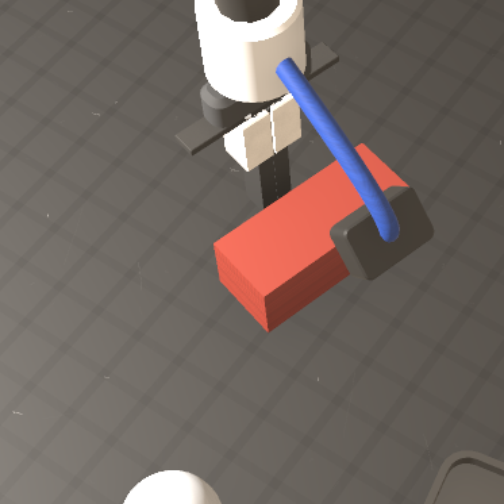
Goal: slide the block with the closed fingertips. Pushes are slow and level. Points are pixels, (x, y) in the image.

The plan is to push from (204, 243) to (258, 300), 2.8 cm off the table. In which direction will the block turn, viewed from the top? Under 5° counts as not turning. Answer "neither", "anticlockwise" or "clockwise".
anticlockwise
